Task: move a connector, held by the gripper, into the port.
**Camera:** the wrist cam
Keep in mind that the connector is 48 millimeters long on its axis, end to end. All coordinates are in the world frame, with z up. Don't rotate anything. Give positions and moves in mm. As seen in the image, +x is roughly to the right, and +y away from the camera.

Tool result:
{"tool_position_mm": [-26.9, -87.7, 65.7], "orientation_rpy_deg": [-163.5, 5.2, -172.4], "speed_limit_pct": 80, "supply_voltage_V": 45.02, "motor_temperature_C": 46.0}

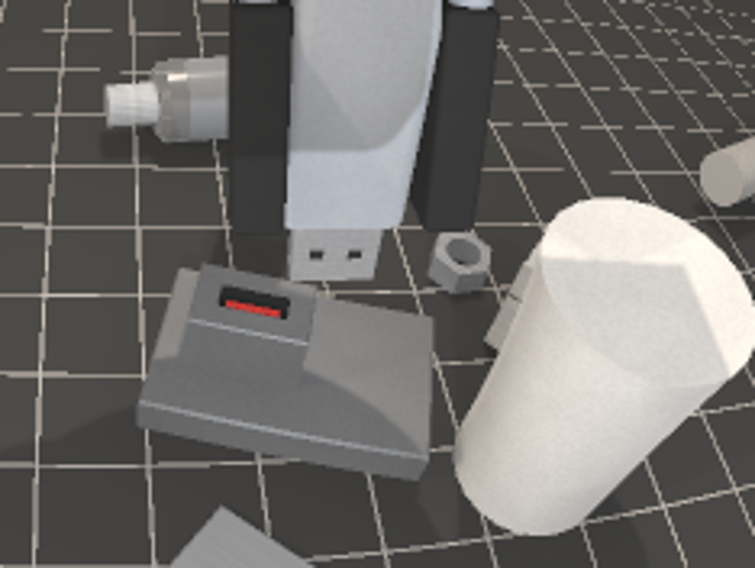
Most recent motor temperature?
46.0 C
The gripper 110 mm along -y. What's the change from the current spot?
[0.0, -110.0, 0.0]
